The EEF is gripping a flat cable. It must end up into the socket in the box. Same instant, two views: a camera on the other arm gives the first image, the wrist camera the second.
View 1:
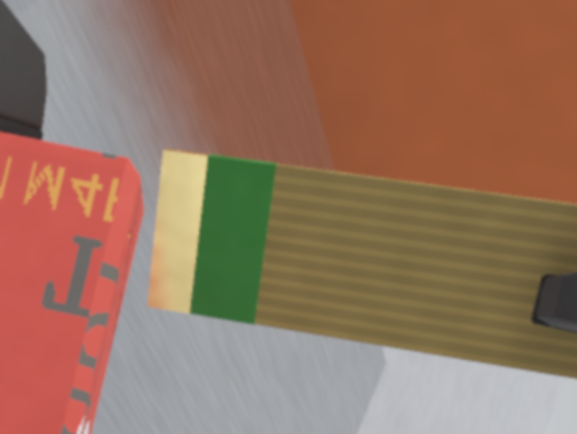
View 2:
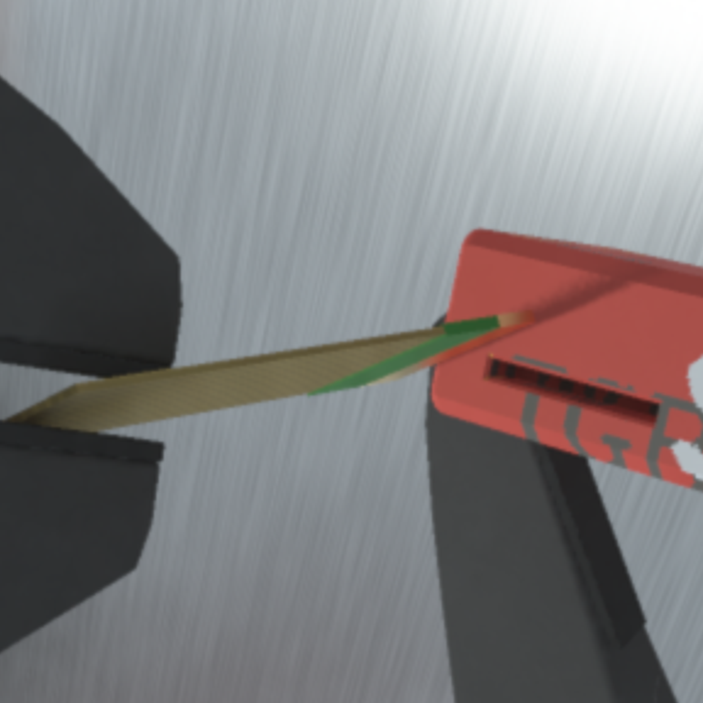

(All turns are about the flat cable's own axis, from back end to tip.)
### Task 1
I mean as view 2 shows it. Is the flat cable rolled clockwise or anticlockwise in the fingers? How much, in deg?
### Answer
Anticlockwise, 22°
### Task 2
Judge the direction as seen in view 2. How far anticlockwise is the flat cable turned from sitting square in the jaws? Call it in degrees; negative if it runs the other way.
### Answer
22
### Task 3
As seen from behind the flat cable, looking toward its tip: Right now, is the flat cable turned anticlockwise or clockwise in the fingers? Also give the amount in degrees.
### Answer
Anticlockwise, 22°
